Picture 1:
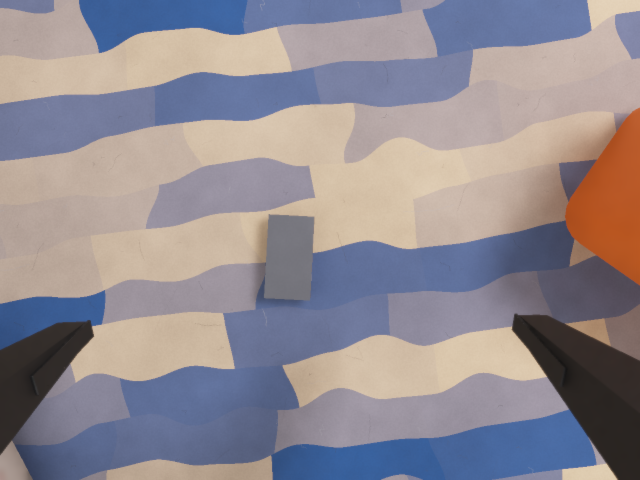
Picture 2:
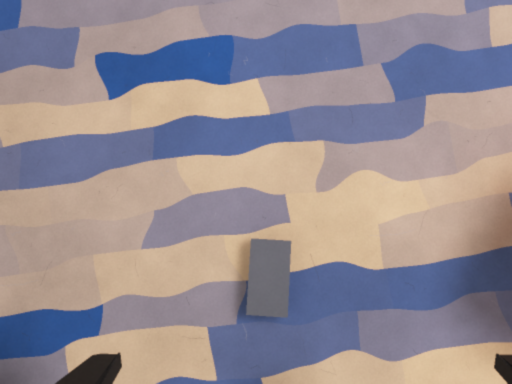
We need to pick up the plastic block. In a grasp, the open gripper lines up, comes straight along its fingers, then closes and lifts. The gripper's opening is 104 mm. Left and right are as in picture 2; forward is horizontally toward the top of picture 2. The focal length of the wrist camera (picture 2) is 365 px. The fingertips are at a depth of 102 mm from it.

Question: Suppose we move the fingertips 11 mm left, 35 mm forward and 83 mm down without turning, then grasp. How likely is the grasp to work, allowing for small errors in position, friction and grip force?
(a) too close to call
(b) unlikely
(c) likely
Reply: a
